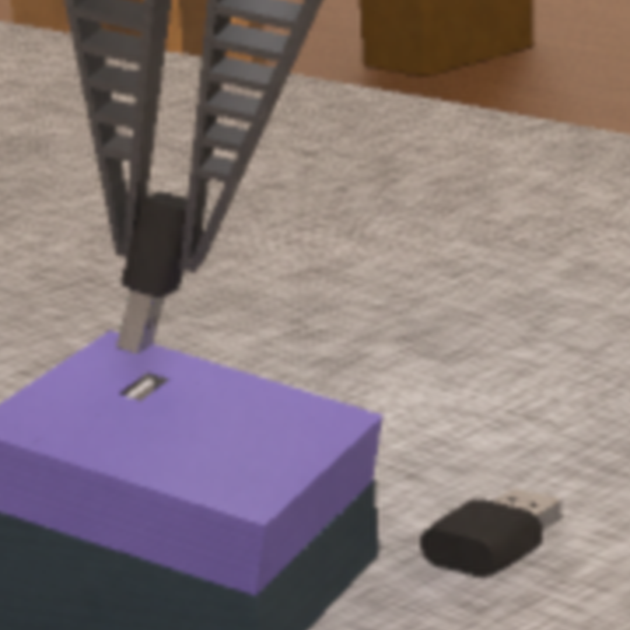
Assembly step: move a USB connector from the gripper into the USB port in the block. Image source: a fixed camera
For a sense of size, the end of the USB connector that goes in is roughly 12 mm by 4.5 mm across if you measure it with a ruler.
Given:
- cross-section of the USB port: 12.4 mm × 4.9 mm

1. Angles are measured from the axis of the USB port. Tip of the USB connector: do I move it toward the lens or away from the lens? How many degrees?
Away from the lens, 12°
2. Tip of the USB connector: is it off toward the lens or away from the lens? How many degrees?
Toward the lens, 12°
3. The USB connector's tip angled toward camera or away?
toward
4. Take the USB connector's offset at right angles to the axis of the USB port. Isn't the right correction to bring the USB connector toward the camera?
Yes
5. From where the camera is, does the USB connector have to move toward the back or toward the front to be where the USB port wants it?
front
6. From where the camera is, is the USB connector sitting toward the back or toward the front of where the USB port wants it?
back
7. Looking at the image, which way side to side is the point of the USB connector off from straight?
Left
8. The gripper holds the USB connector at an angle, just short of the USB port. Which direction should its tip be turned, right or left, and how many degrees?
Right, 9 degrees
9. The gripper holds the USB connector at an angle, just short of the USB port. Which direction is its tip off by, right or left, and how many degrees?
Left, 9 degrees
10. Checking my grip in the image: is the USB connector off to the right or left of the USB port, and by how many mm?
Left, 2.6 mm
